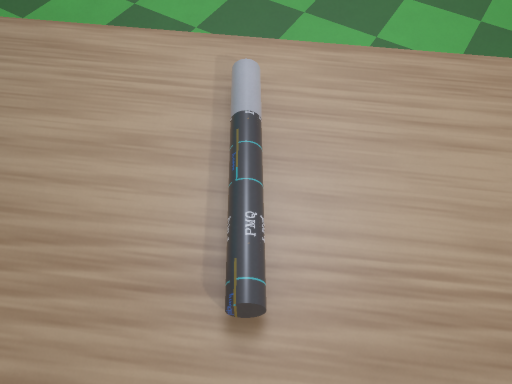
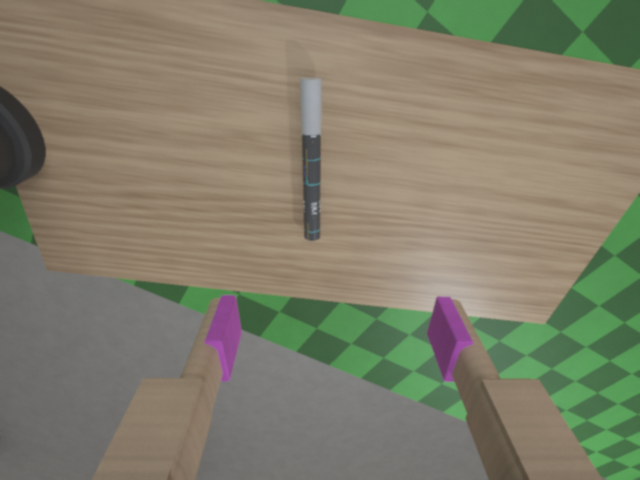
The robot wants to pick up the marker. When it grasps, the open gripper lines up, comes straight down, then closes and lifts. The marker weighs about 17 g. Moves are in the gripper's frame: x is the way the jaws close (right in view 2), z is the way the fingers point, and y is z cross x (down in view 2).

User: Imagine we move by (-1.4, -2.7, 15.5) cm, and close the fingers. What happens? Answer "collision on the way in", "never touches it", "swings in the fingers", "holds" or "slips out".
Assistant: holds

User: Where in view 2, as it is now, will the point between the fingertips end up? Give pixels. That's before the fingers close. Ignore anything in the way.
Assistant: (311, 161)
